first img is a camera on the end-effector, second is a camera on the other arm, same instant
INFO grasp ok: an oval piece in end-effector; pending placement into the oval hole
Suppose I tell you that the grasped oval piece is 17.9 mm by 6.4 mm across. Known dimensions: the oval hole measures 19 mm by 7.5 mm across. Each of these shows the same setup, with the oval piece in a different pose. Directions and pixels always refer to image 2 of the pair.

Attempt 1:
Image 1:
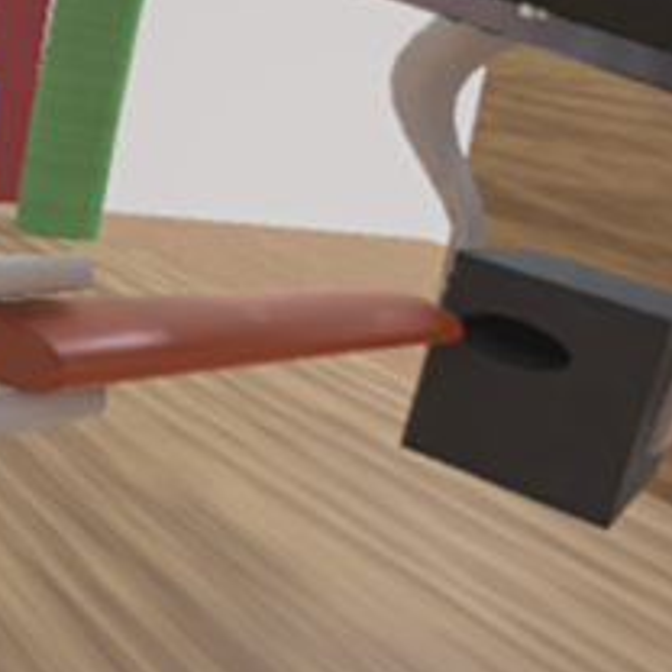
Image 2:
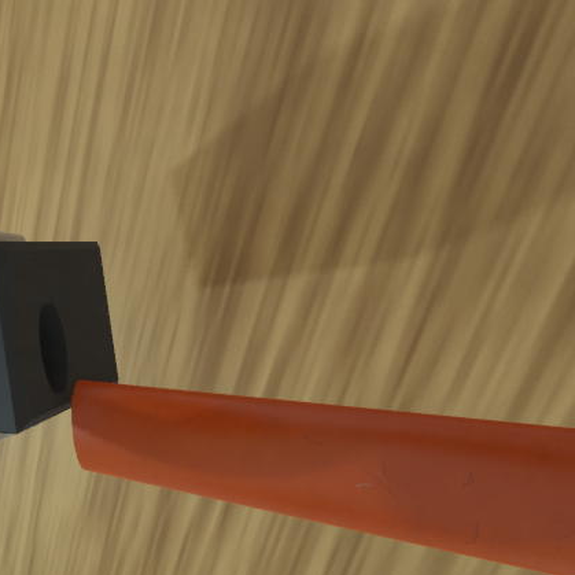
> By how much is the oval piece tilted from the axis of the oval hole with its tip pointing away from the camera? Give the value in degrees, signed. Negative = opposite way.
-1
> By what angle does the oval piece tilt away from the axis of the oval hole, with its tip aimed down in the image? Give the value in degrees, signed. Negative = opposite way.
-5
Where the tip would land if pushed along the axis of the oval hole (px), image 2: x=66, y=423

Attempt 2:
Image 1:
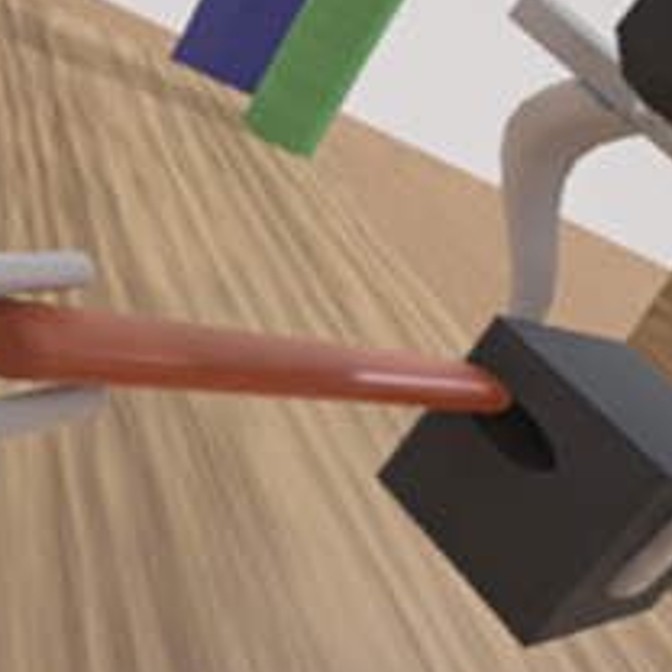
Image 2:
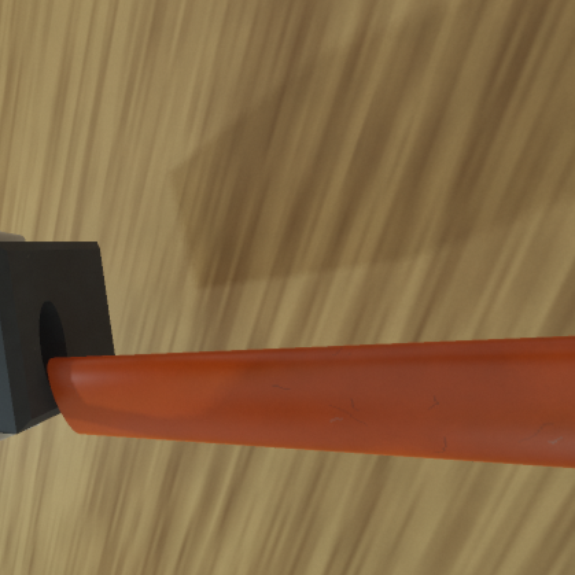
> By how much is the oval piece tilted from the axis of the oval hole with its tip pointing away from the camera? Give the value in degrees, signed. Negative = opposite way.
0
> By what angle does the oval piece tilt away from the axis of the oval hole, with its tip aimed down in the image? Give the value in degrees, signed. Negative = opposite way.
0
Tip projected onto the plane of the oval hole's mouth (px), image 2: x=61, y=396
